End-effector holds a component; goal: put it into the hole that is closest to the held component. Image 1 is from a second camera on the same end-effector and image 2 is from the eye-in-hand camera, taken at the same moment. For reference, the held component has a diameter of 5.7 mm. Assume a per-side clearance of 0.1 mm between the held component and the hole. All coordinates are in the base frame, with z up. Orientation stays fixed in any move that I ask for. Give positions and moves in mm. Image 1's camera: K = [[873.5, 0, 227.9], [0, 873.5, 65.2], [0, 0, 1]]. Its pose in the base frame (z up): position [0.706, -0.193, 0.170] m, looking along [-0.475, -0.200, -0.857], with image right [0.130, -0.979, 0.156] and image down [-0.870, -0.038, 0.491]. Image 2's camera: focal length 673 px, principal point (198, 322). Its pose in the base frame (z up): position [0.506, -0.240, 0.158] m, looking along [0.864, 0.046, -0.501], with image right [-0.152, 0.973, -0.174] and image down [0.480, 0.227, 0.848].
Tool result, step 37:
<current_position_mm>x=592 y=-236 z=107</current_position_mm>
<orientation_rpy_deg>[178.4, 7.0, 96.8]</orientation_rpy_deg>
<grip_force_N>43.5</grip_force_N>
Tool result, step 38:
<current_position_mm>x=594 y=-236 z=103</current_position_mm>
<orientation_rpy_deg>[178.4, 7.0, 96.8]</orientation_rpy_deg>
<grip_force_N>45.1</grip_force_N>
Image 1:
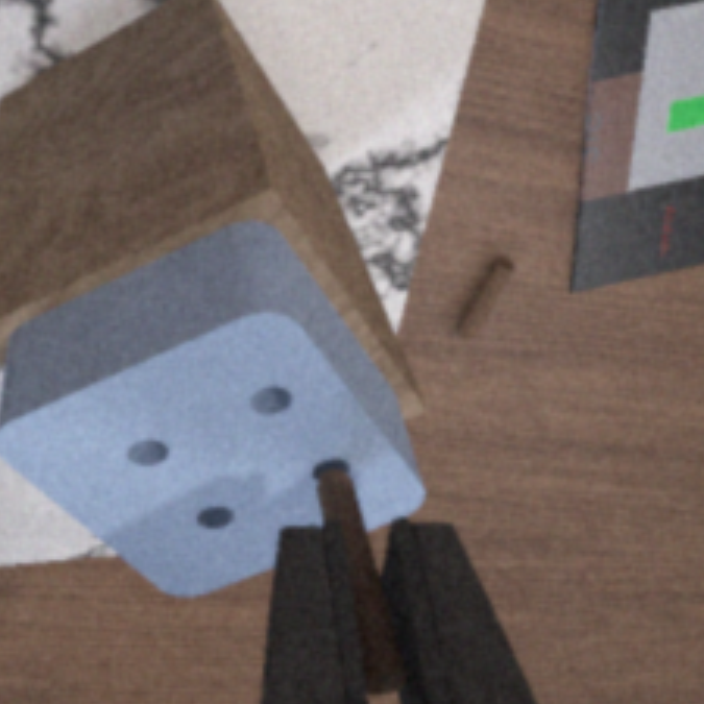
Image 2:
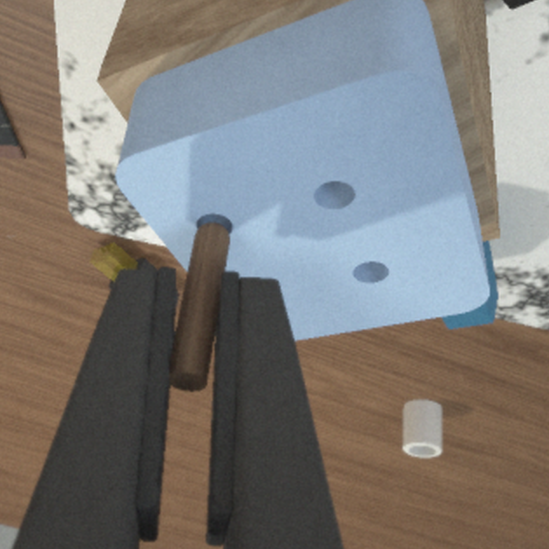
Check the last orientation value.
[178.4, 7.0, 96.8]
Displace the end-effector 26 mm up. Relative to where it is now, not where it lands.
x=0 y=0 z=26
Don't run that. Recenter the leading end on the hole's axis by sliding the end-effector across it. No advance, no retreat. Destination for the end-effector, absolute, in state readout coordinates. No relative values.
x=594 y=-236 z=103
